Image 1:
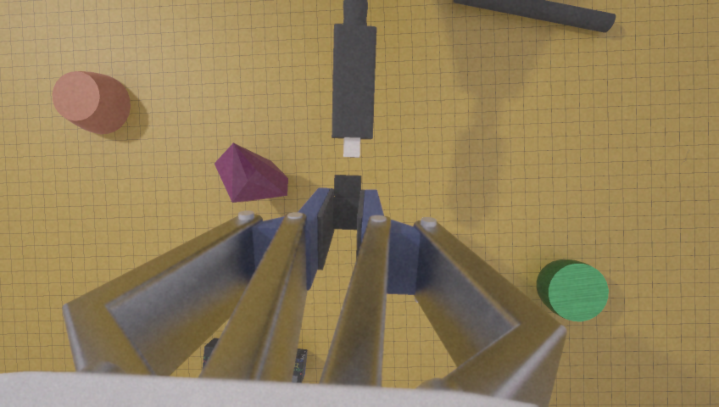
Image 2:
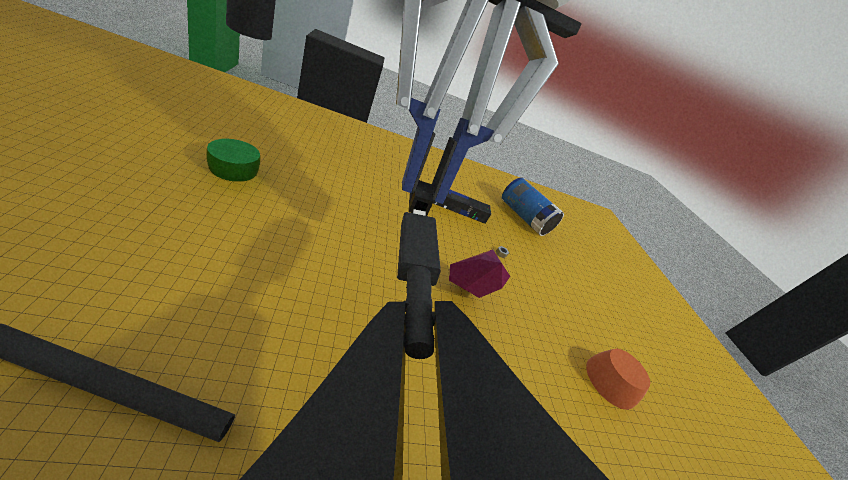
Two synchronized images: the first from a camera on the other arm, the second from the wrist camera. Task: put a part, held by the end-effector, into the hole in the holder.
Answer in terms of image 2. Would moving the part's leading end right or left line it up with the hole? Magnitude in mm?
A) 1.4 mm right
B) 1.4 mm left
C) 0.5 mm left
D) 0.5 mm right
A
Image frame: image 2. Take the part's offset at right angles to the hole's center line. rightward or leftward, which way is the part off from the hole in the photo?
leftward
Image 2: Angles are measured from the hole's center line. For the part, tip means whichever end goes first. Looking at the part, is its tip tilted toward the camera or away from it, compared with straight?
away
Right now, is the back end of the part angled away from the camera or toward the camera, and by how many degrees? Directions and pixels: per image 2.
Toward the camera, 1.8 degrees
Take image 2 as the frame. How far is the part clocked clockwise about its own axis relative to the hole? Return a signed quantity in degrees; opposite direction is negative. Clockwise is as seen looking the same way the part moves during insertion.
-7.0
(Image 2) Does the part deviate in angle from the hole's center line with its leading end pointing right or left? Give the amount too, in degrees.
0.7° left
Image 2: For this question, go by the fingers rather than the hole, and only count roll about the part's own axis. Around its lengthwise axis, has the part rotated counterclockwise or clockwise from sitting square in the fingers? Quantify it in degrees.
13.7° clockwise
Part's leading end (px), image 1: (351, 157)
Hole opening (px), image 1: (348, 175)
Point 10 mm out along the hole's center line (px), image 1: (349, 152)
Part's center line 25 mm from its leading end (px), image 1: (352, 100)
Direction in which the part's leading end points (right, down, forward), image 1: [-0.03, 0.99, 0.13]
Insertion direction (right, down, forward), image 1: [-0.03, 0.99, 0.10]
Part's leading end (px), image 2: (418, 215)
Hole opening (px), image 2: (420, 206)
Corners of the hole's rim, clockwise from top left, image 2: (417, 200), (428, 203), (424, 213), (413, 209)
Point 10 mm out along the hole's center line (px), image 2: (420, 215)
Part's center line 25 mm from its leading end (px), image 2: (418, 238)
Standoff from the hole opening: 8.2 mm
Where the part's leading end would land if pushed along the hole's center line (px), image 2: (418, 208)
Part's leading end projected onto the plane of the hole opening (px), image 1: (350, 175)
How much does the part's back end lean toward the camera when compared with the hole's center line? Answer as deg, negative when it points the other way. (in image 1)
1.9
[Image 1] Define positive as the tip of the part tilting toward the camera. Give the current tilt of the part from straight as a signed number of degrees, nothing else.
-1.9
